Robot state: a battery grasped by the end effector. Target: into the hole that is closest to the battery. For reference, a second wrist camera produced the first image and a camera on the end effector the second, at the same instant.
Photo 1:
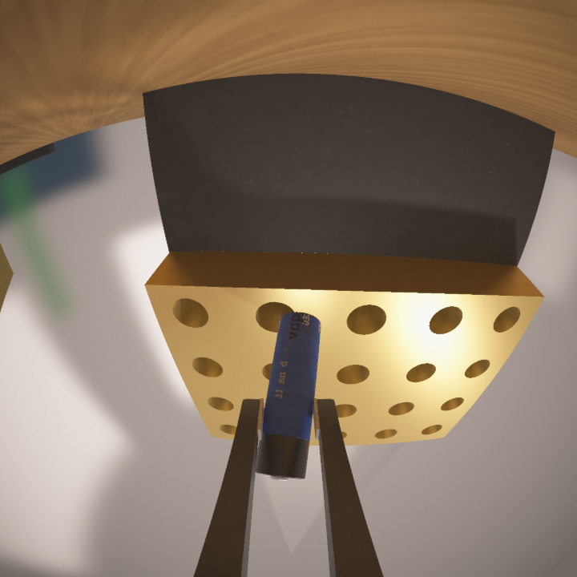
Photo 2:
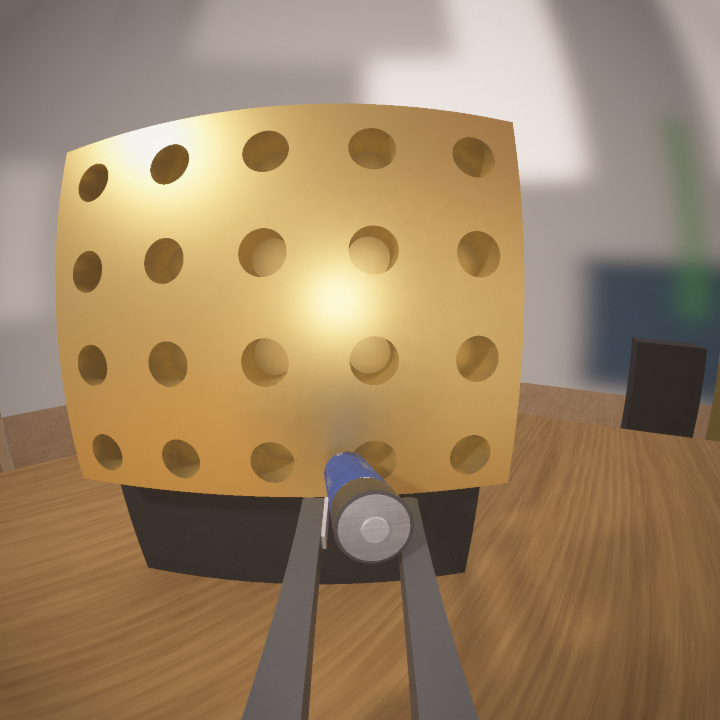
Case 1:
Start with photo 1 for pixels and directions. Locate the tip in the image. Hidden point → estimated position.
(300, 322)
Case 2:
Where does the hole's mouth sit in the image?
(275, 317)
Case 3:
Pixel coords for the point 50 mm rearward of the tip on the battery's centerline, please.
(284, 437)
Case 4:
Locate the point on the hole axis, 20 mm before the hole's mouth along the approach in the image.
(271, 350)
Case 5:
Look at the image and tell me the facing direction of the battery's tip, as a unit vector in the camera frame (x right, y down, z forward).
[0.13, -0.79, 0.60]
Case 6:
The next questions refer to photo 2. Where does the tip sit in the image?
(346, 473)
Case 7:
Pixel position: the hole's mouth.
(374, 461)
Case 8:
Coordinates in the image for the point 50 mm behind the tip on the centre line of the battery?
(364, 509)
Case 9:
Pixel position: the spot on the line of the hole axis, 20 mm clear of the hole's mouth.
(379, 485)
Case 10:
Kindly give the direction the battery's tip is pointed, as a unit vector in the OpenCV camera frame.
[-0.13, 0.12, 0.98]
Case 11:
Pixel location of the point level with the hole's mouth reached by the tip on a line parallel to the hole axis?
(346, 467)
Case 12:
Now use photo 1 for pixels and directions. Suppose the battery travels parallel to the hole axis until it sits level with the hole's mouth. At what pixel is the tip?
(300, 314)
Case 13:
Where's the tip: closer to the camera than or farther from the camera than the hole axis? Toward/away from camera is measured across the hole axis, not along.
Closer
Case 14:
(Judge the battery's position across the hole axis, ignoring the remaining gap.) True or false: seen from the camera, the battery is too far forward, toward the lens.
True
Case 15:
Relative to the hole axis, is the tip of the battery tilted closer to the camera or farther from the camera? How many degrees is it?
Closer, 17°
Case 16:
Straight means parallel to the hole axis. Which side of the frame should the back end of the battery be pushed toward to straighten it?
Right
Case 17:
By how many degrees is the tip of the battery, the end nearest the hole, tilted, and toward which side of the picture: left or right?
3° to the right
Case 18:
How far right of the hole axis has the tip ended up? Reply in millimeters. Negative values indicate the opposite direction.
11
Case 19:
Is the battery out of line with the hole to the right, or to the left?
right
